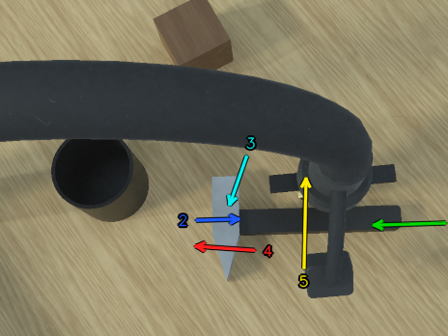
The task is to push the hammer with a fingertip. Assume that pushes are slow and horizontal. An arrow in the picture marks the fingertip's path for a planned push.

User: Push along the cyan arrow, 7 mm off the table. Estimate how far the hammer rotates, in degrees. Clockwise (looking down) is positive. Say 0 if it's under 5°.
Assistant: -17
